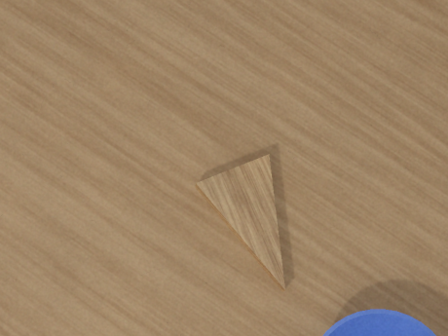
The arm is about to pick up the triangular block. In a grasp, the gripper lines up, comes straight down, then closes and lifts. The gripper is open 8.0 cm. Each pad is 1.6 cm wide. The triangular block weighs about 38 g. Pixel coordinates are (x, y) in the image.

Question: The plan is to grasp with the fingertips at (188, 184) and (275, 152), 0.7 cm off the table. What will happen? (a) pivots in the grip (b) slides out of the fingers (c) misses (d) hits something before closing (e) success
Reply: e
